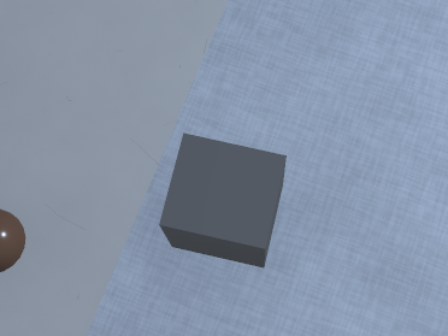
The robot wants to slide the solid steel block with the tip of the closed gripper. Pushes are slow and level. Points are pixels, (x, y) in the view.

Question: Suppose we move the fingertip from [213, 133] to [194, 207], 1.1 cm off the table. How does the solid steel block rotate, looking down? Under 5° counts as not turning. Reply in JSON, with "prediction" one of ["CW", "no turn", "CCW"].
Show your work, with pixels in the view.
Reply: In the view, it goes mostly down.
The center of mass is at [225, 204]. Projected to the push's height, it's at [227, 212].
The push's line passes left of the center of mass.
Pushing down, left of the center of mass, turns it counterclockwise.
Answer: {"prediction": "CCW"}
